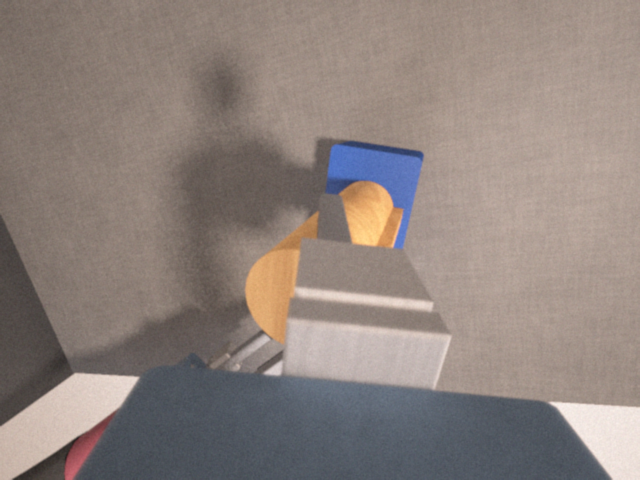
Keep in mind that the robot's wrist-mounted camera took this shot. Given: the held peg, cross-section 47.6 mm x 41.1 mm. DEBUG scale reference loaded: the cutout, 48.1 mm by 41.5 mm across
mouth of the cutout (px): (364, 208)
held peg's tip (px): (364, 208)
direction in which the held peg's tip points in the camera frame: [0.29, -0.32, 0.90]
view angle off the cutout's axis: 17°
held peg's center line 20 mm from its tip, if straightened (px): (359, 215)
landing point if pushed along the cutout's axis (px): (364, 208)
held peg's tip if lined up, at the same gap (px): (364, 208)
